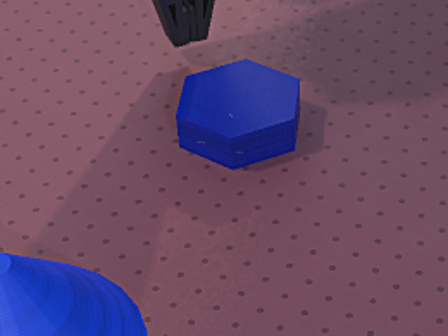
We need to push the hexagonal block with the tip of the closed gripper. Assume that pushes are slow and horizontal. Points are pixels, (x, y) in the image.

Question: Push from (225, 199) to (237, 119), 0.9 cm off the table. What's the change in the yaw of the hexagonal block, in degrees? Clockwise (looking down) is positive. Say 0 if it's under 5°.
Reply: 0
